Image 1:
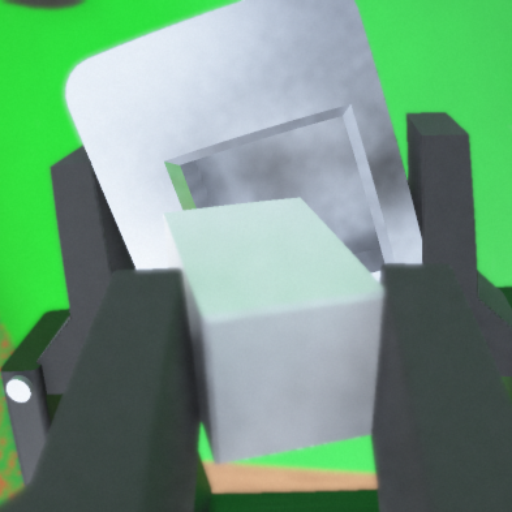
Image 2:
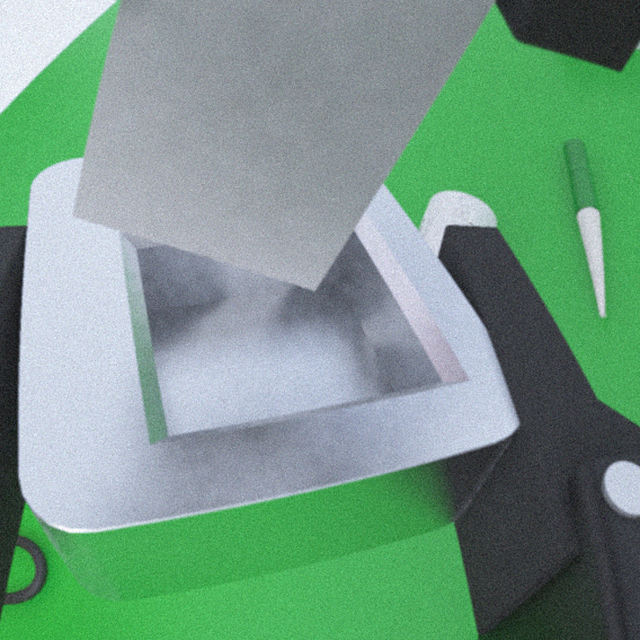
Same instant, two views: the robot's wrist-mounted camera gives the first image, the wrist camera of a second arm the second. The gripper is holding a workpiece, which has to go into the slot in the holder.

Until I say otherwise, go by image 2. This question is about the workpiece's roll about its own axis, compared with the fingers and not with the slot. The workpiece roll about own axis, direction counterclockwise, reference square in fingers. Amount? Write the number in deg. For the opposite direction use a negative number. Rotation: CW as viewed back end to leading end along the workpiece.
-1
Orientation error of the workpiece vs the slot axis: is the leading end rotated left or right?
left
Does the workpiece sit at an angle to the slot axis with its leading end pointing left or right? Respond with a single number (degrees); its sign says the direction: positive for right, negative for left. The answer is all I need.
-19
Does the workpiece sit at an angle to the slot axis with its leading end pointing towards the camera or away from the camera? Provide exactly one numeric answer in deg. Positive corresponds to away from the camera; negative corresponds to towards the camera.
+4
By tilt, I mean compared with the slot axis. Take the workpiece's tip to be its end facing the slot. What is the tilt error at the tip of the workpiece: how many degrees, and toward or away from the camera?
4° away from the camera
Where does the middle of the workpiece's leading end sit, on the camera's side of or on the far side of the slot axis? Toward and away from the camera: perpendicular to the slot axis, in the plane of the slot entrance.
camera's side
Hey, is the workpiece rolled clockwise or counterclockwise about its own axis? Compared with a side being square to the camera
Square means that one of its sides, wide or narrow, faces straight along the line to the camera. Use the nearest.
counterclockwise
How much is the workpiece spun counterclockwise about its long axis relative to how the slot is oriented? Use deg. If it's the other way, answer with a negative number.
-17
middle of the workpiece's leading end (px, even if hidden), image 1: x=234, y=265
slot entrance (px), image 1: x=284, y=220
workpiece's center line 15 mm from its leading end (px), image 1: x=264, y=320
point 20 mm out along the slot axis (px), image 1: x=275, y=274
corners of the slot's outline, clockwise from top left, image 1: x=177, y=167, x=342, y=117, x=387, y=273, x=233, y=313
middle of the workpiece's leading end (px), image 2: x=208, y=185
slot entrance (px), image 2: x=276, y=296
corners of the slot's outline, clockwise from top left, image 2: x=134, y=237, x=350, y=209, x=447, y=370, x=167, y=424
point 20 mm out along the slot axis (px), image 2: x=288, y=96
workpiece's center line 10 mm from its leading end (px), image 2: x=253, y=75
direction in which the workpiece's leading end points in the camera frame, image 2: [-0.33, 0.59, 0.74]
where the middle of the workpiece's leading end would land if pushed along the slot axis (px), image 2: x=213, y=306
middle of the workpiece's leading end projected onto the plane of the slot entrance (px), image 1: x=245, y=231
